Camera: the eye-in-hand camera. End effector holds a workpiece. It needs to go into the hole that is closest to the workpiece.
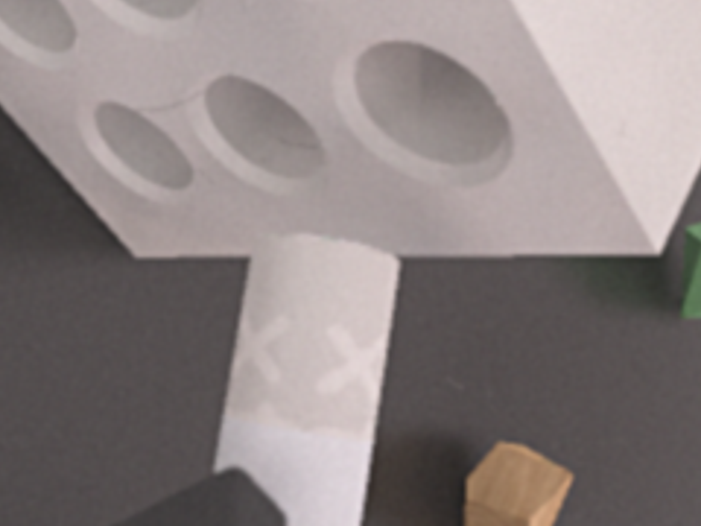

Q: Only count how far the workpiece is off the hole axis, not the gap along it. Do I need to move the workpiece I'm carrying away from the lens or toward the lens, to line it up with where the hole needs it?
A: I need to move it toward the lens.
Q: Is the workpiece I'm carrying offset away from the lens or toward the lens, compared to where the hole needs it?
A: It's offset away from the lens.
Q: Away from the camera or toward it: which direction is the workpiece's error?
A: Away from the camera.
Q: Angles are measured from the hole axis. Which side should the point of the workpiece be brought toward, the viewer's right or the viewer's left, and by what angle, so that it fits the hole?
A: The viewer's right, 24°
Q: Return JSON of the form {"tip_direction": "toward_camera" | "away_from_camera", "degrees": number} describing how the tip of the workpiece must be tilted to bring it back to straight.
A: {"tip_direction": "away_from_camera", "degrees": 21}
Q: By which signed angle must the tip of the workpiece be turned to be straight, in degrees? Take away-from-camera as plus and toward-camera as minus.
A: +21°
